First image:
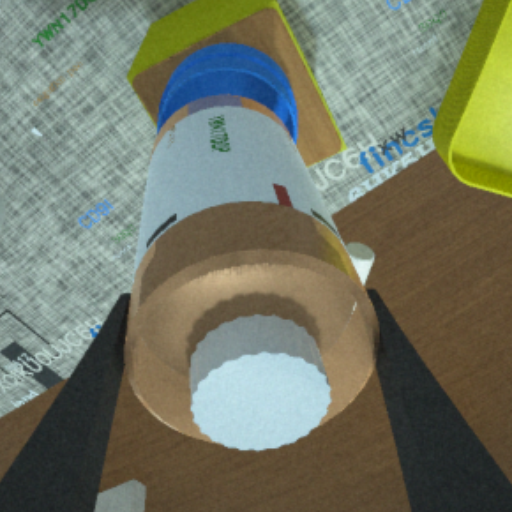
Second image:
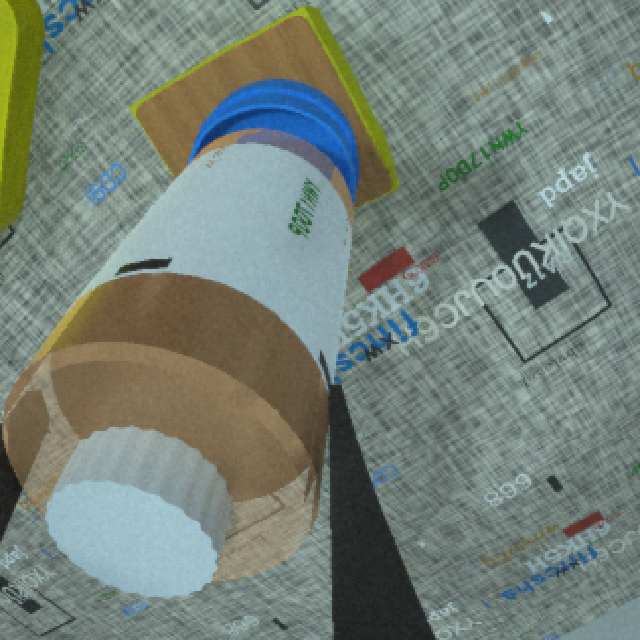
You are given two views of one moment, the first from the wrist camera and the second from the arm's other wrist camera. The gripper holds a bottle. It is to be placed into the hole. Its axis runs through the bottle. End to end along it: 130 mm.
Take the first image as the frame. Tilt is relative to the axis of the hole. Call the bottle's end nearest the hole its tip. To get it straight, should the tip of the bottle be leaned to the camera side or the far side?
Lean it 1.8° to the camera side.
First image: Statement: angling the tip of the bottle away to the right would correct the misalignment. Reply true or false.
true
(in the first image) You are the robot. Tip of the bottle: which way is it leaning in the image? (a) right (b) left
b
